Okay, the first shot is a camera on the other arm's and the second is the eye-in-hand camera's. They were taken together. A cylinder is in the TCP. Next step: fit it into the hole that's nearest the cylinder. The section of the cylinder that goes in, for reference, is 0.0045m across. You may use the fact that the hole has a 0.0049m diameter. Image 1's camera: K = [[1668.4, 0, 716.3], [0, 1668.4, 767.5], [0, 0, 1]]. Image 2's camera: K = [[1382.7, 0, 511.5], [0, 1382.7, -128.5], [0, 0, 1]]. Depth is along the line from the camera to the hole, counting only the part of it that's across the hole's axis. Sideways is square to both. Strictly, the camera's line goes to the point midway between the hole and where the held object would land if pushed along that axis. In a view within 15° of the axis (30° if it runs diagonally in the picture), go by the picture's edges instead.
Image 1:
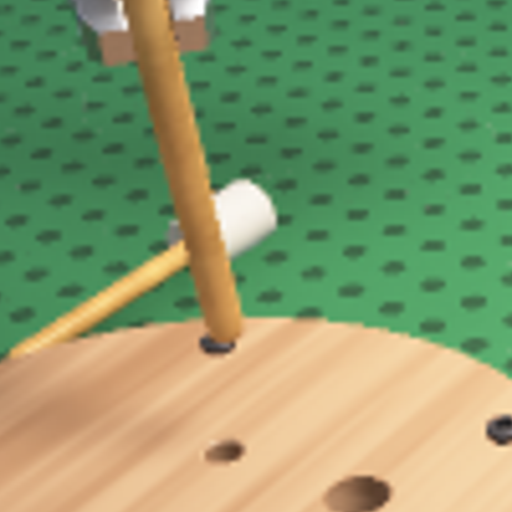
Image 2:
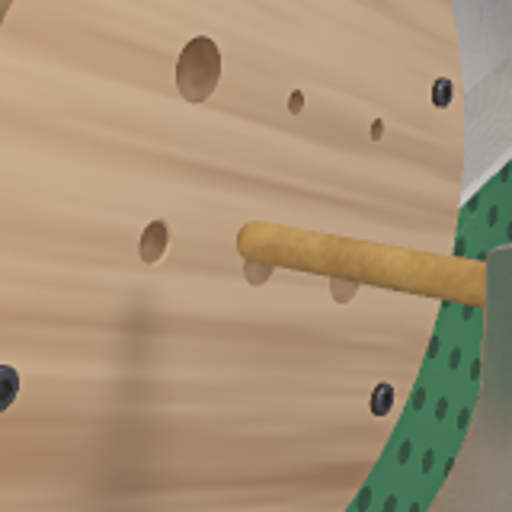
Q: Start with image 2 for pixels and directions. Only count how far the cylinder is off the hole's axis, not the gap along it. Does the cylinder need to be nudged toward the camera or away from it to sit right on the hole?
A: Away from it
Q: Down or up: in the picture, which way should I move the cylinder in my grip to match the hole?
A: down
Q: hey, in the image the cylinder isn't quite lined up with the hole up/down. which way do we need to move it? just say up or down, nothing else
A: down
